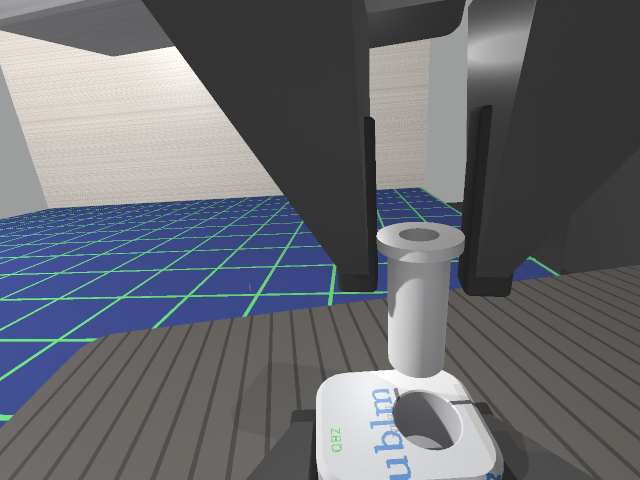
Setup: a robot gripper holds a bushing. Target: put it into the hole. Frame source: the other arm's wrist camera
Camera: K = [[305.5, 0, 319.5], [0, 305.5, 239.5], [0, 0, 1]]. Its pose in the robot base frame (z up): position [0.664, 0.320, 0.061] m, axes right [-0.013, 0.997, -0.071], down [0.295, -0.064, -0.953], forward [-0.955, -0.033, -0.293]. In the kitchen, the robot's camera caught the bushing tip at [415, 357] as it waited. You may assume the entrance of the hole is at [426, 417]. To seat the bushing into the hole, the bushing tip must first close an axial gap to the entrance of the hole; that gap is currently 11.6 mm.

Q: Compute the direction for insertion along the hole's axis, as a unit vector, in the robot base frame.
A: [-0.07, 0.00, -1.00]

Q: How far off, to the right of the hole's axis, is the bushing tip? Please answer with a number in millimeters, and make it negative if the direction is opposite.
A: -3

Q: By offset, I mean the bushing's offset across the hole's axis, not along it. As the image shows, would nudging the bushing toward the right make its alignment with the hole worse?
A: No

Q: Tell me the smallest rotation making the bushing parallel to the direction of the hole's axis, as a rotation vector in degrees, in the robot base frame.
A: [-1, 1, 0]

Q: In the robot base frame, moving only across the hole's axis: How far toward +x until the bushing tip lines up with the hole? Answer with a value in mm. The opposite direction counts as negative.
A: 4

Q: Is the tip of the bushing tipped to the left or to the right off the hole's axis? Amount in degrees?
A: Right, 1°

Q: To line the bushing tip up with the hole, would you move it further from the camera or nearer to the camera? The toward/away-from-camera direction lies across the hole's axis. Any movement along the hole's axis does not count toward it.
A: Nearer

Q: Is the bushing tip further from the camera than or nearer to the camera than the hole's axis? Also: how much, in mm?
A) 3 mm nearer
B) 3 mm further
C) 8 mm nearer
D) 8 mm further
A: B

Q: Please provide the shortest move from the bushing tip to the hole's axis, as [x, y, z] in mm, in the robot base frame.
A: [3.7, 1.7, -0.3]
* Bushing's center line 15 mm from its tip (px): [417, 290]
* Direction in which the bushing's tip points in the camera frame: [0.08, 0.94, 0.34]
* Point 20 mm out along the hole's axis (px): [433, 334]
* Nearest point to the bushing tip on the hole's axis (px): [430, 371]
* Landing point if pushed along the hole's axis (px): [413, 401]
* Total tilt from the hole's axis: 1°
